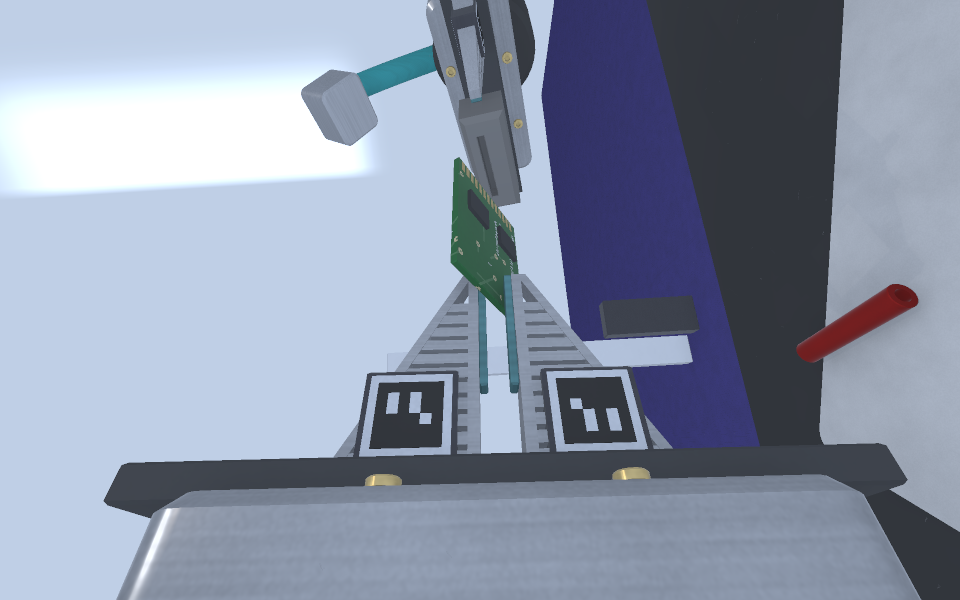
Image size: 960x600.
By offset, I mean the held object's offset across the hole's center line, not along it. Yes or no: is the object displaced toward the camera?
Yes

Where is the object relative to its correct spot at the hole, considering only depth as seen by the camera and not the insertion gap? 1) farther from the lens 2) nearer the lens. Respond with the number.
2

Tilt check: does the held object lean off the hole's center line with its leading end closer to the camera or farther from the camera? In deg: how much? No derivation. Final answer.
Farther, 1 deg

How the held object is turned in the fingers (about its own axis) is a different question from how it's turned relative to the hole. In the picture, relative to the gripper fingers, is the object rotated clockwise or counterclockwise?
It's rotated counterclockwise.

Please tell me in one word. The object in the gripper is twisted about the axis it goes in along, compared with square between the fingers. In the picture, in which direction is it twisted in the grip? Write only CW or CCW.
CCW

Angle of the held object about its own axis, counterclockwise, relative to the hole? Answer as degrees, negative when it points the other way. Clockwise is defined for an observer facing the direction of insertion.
20

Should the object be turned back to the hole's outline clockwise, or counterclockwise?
clockwise

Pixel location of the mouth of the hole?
[488, 168]

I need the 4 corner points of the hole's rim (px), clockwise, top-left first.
[476, 137], [483, 135], [498, 195], [492, 196]

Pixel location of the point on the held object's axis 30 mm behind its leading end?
[490, 274]

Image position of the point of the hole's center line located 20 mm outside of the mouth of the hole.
[489, 198]

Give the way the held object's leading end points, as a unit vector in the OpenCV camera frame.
[-0.03, -0.78, 0.63]

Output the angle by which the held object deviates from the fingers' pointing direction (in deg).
1 deg

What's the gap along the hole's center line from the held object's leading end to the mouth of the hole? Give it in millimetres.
58.0 mm

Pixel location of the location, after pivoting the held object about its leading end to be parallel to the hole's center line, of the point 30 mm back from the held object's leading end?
[489, 276]

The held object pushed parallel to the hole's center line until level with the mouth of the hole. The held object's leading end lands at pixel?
[482, 96]

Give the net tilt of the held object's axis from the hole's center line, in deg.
1 deg
